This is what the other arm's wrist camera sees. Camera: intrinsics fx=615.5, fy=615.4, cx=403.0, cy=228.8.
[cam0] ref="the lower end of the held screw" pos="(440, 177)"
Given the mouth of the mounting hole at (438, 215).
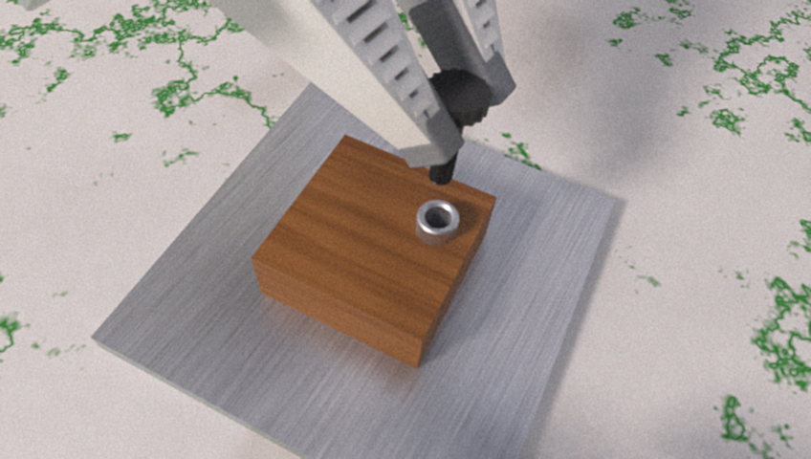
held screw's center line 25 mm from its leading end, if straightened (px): (452, 103)
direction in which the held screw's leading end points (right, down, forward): [-0.10, 0.60, 0.79]

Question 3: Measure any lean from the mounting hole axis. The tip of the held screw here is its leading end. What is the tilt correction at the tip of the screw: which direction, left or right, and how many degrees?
Right, 2°
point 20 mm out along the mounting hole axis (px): (446, 167)

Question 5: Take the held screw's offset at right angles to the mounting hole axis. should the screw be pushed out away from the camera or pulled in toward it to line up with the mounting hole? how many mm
pulled in toward the camera, 2.5 mm

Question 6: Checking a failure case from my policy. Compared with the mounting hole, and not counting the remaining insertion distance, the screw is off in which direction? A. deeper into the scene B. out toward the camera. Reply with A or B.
A

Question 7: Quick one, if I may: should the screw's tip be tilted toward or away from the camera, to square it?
Away
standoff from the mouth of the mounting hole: 12.8 mm

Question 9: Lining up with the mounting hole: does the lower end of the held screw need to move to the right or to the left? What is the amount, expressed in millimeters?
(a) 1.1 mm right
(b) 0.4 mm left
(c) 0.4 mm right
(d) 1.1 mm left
a

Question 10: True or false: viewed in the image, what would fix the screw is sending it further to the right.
True
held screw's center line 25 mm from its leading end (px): (456, 99)
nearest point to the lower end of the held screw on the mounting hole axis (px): (443, 185)
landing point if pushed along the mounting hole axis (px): (435, 207)
